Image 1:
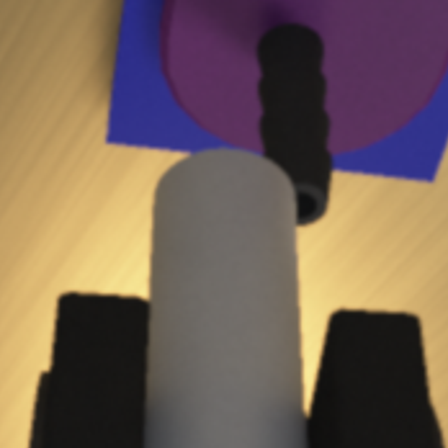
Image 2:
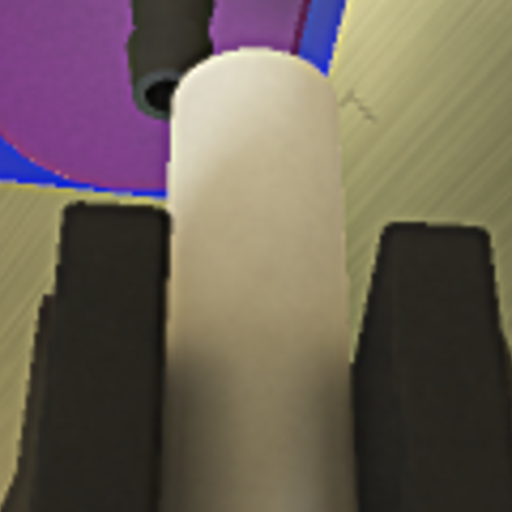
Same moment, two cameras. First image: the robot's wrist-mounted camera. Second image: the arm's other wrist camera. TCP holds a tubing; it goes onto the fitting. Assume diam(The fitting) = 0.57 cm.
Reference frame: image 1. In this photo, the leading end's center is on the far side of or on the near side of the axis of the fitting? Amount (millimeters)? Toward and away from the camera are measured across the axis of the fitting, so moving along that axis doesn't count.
1.0 mm to the near side

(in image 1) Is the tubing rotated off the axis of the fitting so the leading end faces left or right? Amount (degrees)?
0°

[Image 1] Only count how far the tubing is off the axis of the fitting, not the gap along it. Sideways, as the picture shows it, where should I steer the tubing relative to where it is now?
Further right

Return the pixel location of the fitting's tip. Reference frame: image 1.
[298, 205]

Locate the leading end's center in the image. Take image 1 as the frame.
[223, 199]

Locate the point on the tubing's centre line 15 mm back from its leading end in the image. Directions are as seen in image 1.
[223, 354]

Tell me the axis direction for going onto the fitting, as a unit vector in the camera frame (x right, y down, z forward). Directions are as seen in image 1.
[0.02, -0.72, 0.69]

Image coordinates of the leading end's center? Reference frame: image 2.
[255, 107]

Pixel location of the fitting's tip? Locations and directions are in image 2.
[167, 96]

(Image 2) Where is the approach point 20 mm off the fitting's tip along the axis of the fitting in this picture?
[153, 348]

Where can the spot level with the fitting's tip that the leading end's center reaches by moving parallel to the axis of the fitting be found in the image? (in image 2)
[255, 105]

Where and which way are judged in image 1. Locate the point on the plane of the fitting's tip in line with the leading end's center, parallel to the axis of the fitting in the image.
[223, 197]
